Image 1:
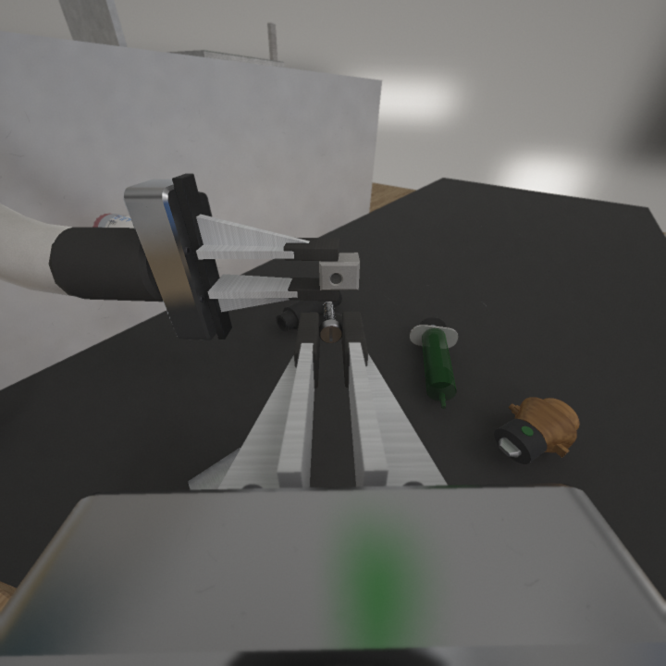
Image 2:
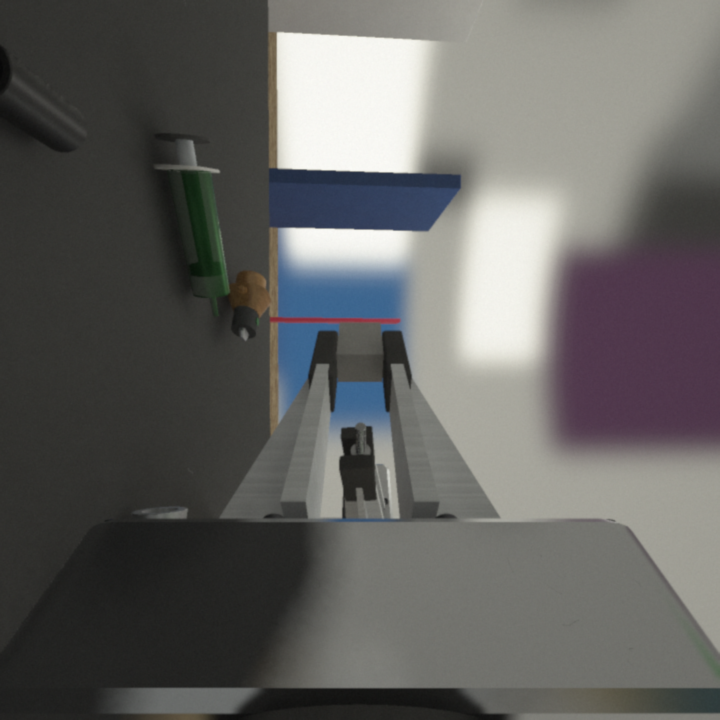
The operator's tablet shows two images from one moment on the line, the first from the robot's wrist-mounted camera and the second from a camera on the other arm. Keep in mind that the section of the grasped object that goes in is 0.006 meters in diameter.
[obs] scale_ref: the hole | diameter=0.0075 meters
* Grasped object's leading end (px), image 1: [328, 305]
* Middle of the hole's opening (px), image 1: [336, 279]
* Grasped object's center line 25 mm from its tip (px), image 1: [330, 332]
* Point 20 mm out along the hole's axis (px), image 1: [336, 294]
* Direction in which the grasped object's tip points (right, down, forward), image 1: [-0.06, -0.59, 0.81]
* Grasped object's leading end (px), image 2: [360, 426]
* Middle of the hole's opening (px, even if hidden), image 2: [357, 369]
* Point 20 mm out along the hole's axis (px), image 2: [357, 399]
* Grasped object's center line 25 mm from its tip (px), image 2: [360, 453]
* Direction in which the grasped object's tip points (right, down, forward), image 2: [0.00, -0.76, -0.65]
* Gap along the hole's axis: 35 mm
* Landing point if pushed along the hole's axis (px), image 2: [360, 376]
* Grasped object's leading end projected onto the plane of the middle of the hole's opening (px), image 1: [328, 277]
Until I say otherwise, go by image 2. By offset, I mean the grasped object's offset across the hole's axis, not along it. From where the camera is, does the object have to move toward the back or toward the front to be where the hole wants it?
back
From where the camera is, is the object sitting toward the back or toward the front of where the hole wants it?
front
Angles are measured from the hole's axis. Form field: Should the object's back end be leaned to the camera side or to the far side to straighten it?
The back end should be leaned 3° to the camera side.
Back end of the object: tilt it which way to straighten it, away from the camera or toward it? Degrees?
Toward the camera, 3°
